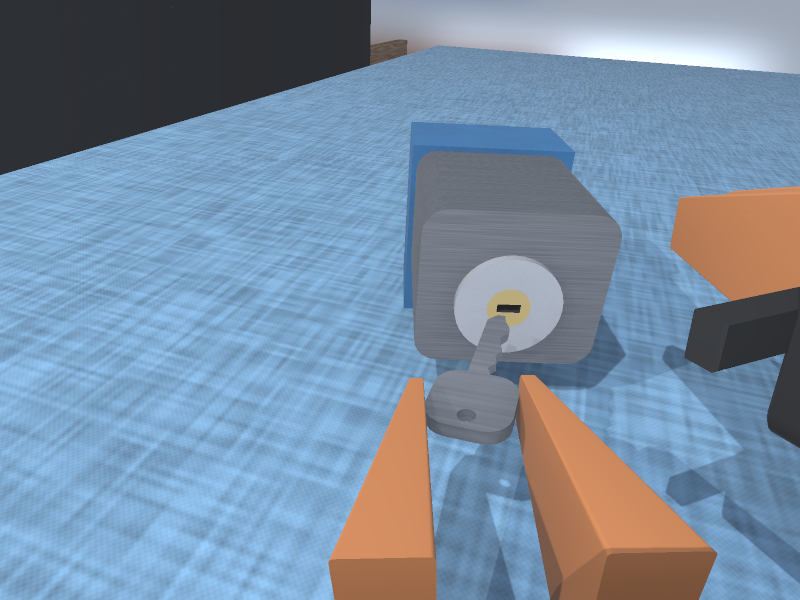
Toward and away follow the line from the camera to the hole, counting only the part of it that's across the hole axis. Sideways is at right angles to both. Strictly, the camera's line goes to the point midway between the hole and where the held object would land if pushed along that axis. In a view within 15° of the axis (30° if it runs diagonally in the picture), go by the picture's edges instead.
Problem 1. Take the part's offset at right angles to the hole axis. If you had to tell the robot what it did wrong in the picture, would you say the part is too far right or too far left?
I'd say it's too far left.
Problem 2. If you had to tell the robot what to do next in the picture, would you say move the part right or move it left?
I'd say move it right.
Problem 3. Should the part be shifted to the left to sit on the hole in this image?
No
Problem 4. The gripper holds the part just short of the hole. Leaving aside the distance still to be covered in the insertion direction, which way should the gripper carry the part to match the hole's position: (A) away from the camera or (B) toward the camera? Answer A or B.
A
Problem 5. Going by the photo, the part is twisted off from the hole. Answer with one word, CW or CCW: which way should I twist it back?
CW
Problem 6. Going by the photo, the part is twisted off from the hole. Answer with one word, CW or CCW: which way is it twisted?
CCW
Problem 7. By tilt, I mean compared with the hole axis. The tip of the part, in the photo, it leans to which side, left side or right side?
right
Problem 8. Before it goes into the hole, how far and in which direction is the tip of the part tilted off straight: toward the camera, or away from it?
7° away from the camera
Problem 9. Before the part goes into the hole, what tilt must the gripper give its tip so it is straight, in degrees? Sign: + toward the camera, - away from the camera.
+7°
